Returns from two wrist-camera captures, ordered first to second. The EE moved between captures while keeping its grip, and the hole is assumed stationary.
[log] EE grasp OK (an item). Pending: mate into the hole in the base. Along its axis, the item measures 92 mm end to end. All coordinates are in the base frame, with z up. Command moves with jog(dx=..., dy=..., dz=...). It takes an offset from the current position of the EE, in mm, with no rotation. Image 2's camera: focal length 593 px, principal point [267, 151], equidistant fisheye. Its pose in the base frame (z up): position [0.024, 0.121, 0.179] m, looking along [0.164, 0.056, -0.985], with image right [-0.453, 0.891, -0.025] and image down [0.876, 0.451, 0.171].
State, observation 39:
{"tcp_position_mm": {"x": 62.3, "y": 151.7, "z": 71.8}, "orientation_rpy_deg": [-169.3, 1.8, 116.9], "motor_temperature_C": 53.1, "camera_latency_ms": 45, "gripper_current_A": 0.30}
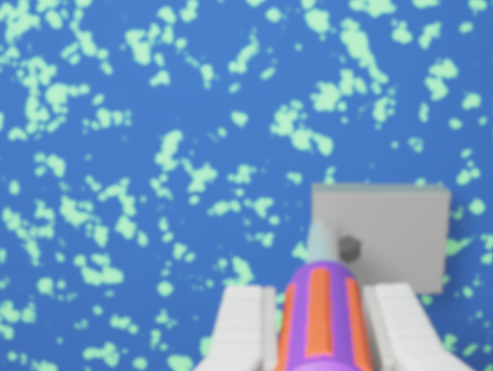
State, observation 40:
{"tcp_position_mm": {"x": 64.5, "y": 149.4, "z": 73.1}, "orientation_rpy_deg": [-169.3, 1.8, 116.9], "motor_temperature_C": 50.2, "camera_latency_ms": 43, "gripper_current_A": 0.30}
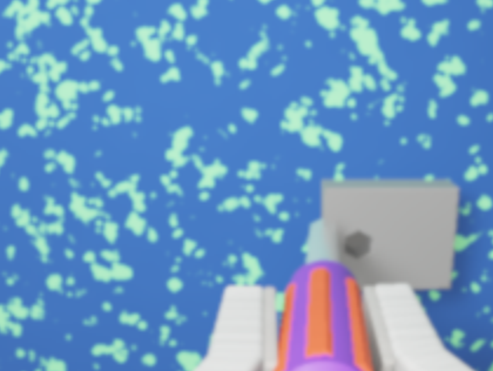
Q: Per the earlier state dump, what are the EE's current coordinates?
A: {"x": 64.5, "y": 149.4, "z": 73.1}
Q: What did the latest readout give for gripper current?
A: 0.30 A
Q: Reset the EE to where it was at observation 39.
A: jog(dx=-2.2, dy=2.3, dz=-1.3)
